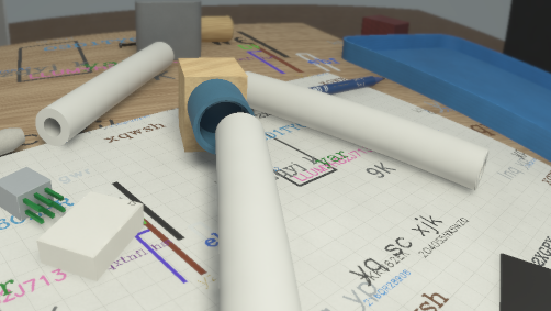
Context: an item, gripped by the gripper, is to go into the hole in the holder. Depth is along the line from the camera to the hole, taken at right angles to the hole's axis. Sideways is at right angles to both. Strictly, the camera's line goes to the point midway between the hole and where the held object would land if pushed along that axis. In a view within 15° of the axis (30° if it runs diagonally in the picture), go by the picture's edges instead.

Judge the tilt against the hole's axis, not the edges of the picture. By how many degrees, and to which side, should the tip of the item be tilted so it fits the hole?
8° to the left
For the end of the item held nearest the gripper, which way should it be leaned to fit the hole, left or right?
right
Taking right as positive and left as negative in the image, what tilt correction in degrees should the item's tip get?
-8°
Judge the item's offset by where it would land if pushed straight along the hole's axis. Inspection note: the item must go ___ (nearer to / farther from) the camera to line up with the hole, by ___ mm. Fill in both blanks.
Nearer to, 4.9 mm
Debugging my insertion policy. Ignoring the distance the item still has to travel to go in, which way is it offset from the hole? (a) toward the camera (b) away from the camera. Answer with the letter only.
b
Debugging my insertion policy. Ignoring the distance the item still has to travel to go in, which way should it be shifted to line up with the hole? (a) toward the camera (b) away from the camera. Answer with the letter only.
a
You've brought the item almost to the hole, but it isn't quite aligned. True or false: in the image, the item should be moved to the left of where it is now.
True
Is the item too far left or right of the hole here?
right
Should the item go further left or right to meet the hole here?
left
